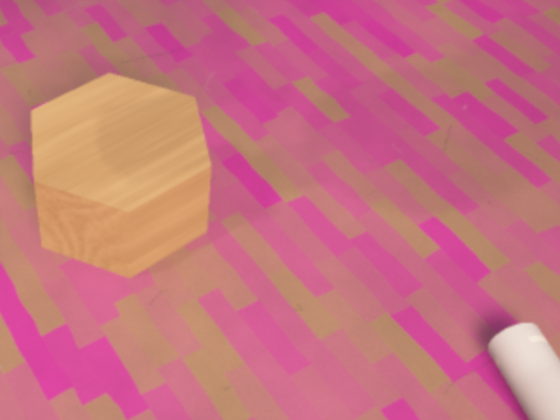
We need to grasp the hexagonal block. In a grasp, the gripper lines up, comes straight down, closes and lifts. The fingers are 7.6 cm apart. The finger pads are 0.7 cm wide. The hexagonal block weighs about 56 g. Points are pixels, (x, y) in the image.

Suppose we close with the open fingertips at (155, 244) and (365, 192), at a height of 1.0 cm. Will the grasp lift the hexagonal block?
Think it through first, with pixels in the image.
Way in: a finger hits the hexagonal block at (151, 191).
Answer: No.
